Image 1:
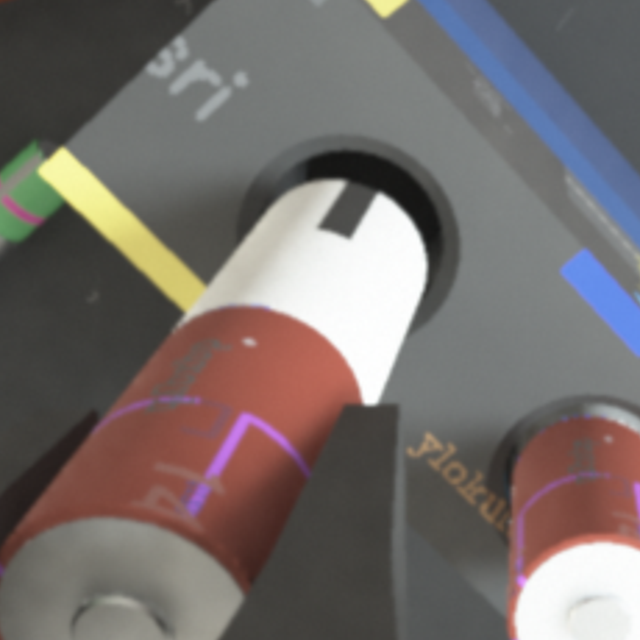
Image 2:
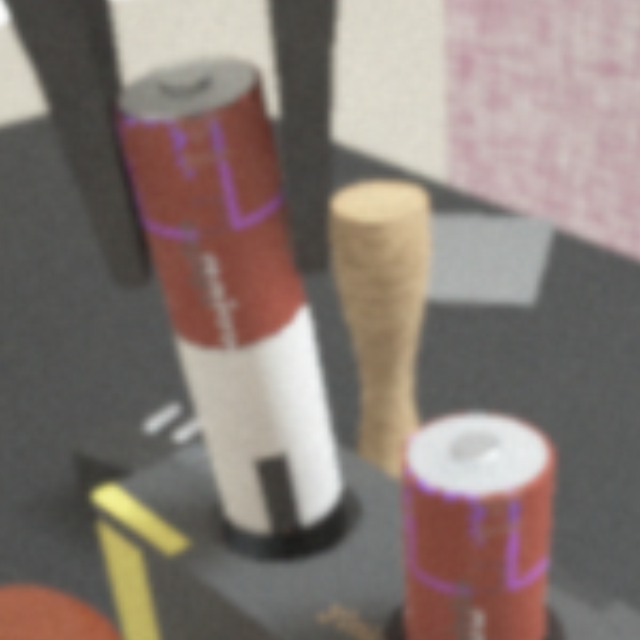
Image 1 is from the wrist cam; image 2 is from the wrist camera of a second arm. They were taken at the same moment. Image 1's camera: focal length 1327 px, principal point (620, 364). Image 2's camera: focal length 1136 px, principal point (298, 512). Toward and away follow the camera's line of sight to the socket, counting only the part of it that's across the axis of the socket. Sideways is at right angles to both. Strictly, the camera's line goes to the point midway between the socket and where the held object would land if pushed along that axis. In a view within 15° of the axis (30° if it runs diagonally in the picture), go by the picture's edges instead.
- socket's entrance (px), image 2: (285, 514)
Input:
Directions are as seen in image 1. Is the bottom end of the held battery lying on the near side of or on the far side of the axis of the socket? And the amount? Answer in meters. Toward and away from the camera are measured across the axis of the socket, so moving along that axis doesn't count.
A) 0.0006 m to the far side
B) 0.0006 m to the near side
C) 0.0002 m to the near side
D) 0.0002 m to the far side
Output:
A
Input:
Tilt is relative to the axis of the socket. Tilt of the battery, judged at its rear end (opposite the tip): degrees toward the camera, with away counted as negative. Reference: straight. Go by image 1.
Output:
-8°
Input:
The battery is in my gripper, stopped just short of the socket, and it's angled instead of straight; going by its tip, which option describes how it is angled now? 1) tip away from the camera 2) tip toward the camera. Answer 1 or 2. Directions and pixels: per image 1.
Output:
2
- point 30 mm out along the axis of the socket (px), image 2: (266, 347)
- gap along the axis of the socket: 0.0047 m
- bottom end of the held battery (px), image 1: (341, 261)
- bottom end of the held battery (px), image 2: (281, 493)
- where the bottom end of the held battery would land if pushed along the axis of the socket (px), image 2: (283, 517)
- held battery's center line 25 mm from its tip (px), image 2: (250, 362)
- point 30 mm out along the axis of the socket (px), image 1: (304, 327)
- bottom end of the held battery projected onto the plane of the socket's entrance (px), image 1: (347, 250)
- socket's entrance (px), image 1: (349, 245)
